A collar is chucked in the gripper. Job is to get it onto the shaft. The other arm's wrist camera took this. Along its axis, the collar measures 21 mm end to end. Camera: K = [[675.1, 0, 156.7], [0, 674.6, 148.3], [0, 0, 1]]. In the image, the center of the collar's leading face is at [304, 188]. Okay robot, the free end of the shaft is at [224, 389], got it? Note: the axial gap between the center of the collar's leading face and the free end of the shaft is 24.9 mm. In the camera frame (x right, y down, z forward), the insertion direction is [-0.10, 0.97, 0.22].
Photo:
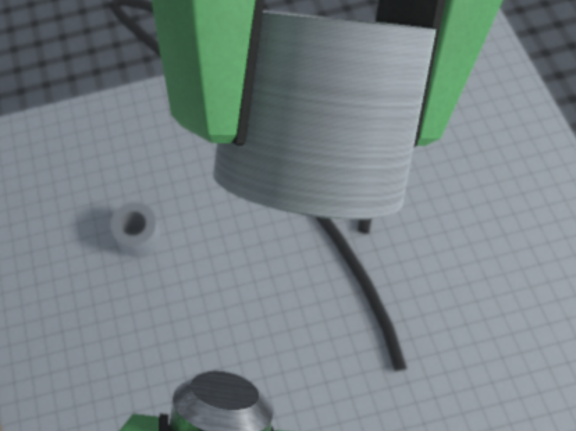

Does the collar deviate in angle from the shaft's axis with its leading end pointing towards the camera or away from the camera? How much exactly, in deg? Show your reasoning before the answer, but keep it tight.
If it were straight, the collar would be seen about 76° from end-on
It's seen about 75° from end-on
Its back end leans 76 - 75 = 1° towards the camera, so its leading end points away from the camera
Answer: 1 degree away
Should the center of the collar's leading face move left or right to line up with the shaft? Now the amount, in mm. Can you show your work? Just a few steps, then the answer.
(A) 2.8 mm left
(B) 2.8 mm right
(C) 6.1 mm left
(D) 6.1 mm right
Leading end at [304, 188], shaft at [224, 389]
Gap along the axis ≈ 24.9 mm
Pushed straight on, it lands at [276, 367]
Its miss has a component of 48.3 px right
Scale that way ≈ 7.94 px/mm
Offset = 48.3 / 7.94 = 6.1 mm
Answer: C
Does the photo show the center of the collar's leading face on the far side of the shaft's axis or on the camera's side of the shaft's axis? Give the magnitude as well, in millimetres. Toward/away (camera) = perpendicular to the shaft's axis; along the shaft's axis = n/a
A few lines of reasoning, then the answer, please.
Leading end at [304, 188], shaft at [224, 389]
Gap along the axis ≈ 24.9 mm
Pushed straight on, it lands at [276, 367]
Its miss has a component of 32.4 px away from the camera
Scale that way ≈ 4.07 px/mm
Offset = 32.4 / 4.07 = 8.0 mm
Answer: 8.0 mm to the far side
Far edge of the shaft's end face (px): [228, 372]
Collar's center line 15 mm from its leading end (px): [323, 69]
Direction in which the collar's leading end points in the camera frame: [-0.10, 0.97, 0.23]
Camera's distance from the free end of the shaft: 8.9 cm
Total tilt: 1 degree
